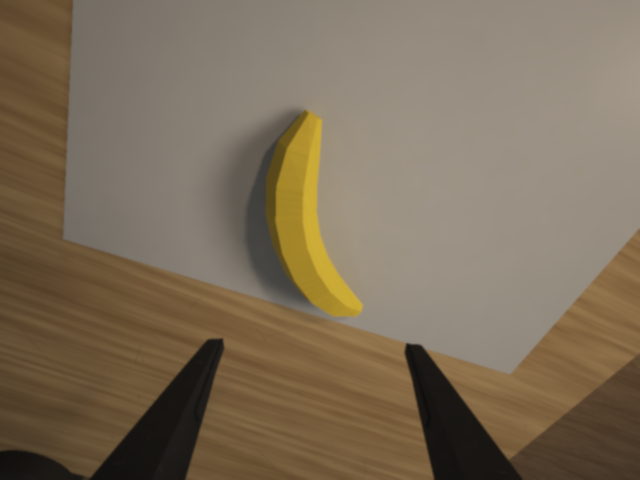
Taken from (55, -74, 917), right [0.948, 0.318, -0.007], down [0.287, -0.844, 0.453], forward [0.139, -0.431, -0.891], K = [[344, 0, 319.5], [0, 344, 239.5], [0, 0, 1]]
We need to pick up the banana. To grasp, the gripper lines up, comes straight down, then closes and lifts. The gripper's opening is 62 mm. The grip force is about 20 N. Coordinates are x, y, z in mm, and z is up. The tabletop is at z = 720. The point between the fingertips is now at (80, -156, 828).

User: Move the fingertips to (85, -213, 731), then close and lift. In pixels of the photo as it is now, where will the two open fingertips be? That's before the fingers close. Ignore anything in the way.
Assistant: (252, 301) and (345, 303)

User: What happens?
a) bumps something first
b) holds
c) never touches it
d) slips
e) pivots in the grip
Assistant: a

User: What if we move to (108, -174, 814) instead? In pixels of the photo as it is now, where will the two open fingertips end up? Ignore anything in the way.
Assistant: (290, 365) and (440, 369)

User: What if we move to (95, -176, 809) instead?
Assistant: (261, 352) and (407, 355)

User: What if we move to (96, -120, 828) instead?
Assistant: (299, 270) and (503, 276)

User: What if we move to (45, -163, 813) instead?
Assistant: (138, 303) and (303, 308)

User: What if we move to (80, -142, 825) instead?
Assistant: (234, 305) and (421, 311)

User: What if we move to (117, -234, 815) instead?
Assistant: (275, 455) and (401, 458)

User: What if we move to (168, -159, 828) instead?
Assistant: (450, 406) and (612, 410)
